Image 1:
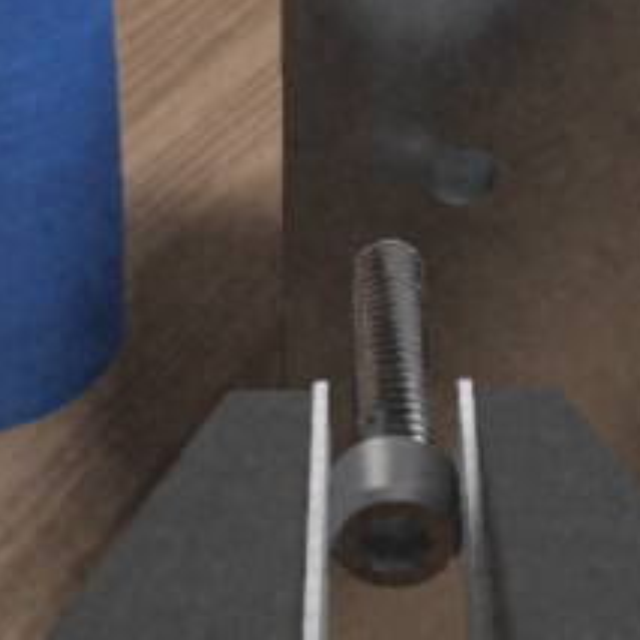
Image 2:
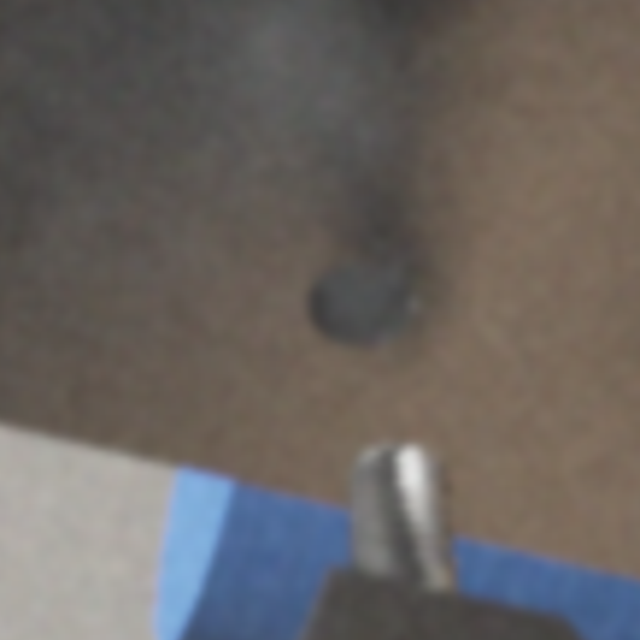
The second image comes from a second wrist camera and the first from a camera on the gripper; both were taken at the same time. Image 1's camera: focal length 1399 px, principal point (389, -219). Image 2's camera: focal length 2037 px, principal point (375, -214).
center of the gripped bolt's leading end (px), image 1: (388, 265)
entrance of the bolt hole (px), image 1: (460, 175)
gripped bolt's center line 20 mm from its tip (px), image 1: (394, 503)
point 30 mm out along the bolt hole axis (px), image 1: (454, 526)
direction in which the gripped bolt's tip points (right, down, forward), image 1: [-0.02, -0.36, 0.93]
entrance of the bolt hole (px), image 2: (359, 305)
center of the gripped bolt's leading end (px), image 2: (400, 481)
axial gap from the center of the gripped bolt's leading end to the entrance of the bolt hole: 5.9 mm
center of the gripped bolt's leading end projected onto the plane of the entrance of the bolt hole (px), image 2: (398, 396)
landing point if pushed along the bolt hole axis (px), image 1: (393, 211)
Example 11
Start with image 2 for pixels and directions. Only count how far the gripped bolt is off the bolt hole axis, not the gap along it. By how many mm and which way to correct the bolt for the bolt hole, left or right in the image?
1.9 mm left
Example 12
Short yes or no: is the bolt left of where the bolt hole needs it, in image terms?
No
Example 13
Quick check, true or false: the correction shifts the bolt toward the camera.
True
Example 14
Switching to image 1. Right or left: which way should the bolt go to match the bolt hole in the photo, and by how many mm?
Right, 4.9 mm
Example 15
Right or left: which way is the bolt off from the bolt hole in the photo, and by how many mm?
Left, 4.9 mm
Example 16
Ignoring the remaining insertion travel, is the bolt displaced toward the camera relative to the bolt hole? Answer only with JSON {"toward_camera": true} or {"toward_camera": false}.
{"toward_camera": false}
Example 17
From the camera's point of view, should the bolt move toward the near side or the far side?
Toward the near side.
